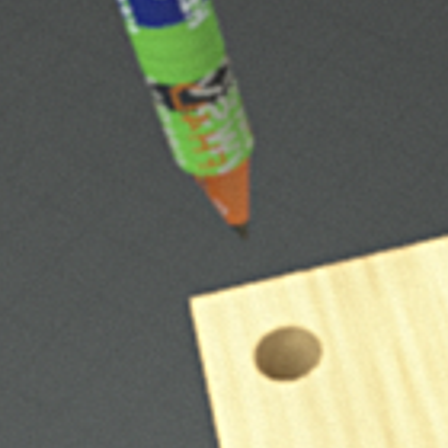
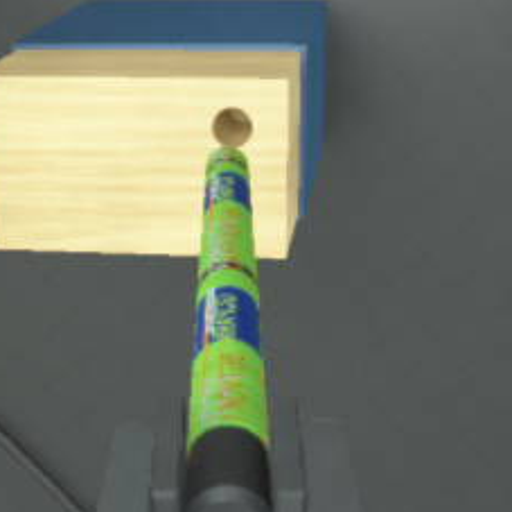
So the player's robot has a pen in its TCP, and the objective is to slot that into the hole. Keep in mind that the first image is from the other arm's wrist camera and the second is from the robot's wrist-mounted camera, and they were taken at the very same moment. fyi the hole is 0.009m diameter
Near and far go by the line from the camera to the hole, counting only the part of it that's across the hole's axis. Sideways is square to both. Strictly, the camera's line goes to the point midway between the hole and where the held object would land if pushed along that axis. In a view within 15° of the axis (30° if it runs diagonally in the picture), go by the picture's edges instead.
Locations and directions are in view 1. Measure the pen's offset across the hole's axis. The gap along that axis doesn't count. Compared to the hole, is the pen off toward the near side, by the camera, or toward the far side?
Toward the far side, 2 mm.

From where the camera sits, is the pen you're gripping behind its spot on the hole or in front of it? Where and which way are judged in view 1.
Behind

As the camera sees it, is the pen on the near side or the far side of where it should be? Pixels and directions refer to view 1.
the far side

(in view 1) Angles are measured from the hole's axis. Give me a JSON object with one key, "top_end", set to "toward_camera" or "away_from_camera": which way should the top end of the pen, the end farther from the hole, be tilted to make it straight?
{"top_end": "toward_camera"}

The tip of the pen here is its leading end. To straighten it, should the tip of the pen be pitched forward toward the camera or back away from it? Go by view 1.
The tip should be pitched back away from the camera.

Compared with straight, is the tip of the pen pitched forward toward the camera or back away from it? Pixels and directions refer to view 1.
The tip is pitched forward toward the camera.
